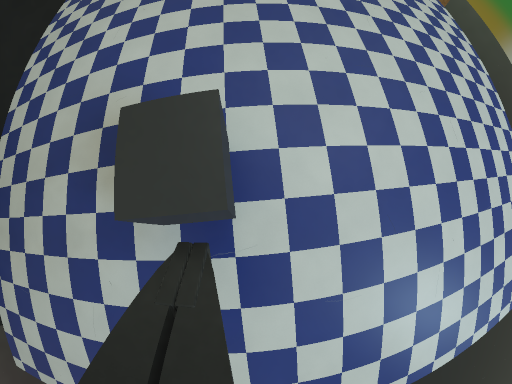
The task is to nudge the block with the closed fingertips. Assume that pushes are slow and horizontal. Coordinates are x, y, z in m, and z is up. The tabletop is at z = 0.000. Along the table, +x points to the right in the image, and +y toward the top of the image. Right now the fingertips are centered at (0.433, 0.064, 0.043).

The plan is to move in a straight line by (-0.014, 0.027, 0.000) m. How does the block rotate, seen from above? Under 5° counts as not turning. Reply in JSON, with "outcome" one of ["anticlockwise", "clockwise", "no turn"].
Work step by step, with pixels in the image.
The push goes from (195, 254) to (170, 201).
In the image, it goes mostly up.
The center of mass is at (183, 169). Projected to the push's height, it's at (177, 164).
The push's line passes left of the center of mass.
Pushing up, left of the center of mass, turns it clockwise.
Answer: {"outcome": "clockwise"}
